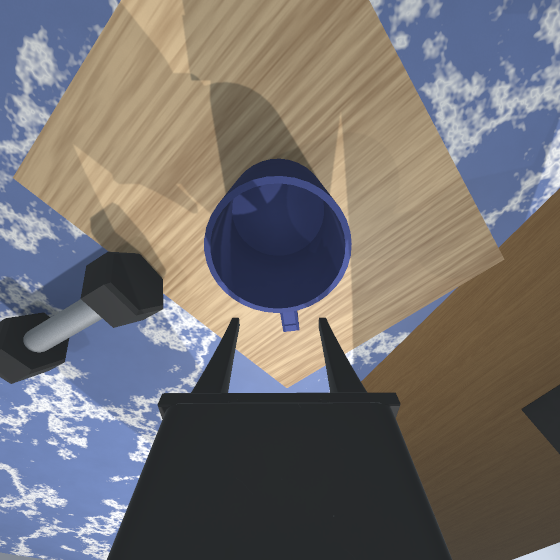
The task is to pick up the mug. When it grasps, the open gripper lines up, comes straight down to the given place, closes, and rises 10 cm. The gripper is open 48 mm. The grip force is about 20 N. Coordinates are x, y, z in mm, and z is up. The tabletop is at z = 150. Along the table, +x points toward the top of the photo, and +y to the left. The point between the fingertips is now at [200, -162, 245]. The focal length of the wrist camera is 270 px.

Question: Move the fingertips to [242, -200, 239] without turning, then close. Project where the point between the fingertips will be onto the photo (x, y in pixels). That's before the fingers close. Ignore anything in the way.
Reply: [347, 254]

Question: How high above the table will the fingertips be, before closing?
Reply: 89 mm

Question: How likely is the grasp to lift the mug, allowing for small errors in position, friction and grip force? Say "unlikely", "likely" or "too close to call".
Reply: unlikely

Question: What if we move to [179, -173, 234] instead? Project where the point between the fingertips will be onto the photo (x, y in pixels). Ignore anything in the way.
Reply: [294, 335]

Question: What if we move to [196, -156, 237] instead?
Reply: [269, 318]

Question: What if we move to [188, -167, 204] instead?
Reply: [285, 299]

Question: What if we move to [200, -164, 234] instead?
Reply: [282, 311]

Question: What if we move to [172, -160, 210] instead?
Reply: [275, 322]

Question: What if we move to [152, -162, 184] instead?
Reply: [279, 321]

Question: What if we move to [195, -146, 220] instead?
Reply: [255, 305]

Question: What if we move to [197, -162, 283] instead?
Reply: [279, 376]
